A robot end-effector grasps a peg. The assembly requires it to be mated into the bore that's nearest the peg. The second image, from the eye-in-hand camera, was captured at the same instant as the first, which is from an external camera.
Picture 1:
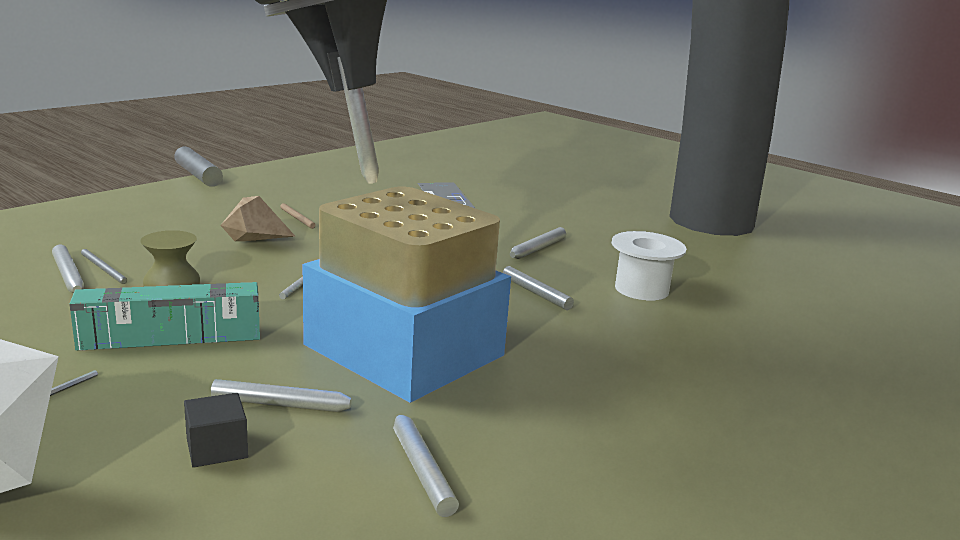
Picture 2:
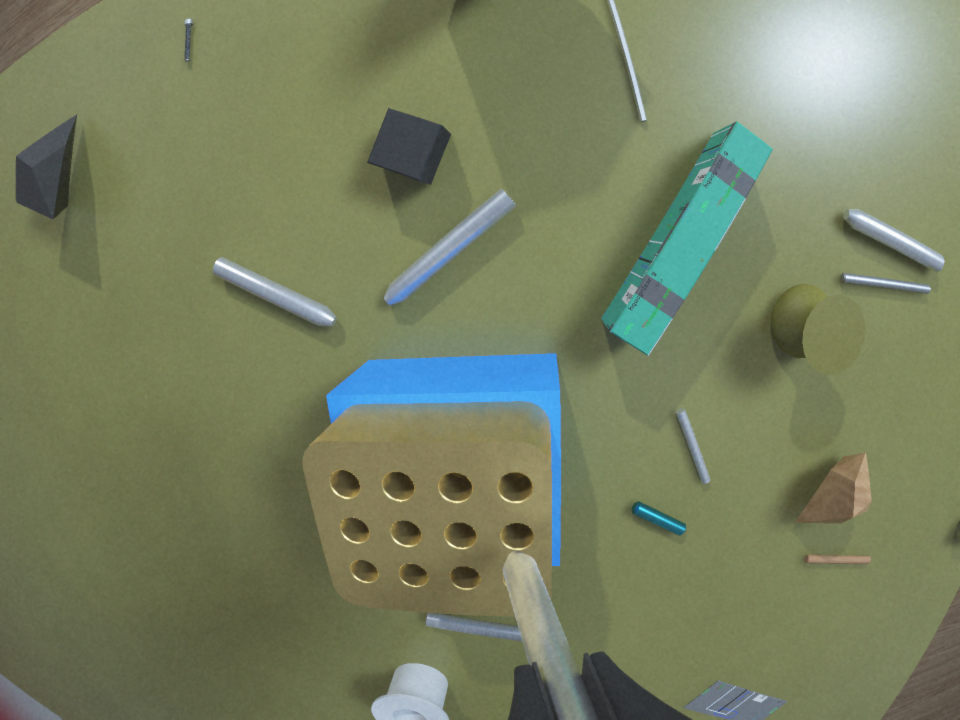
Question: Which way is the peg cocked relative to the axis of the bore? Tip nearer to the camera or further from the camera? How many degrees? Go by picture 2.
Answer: Further, 6°

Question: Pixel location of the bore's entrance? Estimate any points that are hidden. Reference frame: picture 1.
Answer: [371, 200]

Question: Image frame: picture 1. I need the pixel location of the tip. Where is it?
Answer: [372, 182]

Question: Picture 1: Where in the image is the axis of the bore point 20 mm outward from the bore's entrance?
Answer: [372, 163]

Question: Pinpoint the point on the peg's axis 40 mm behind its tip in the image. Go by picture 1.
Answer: [357, 106]

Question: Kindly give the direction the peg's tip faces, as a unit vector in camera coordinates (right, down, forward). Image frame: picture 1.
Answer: [0.16, 0.94, 0.28]

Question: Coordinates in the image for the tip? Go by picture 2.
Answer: [516, 557]

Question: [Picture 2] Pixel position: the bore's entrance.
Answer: [517, 536]

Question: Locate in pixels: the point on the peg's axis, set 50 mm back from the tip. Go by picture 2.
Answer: [559, 683]

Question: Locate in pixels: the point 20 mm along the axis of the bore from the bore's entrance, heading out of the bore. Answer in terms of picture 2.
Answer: [512, 579]

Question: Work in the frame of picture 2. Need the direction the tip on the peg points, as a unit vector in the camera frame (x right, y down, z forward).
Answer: [-0.11, -0.17, 0.98]

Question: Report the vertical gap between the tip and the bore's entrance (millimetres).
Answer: 9.7 mm

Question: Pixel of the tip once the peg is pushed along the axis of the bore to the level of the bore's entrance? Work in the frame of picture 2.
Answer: [517, 538]

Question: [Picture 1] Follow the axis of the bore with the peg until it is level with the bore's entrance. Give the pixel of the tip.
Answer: [372, 200]
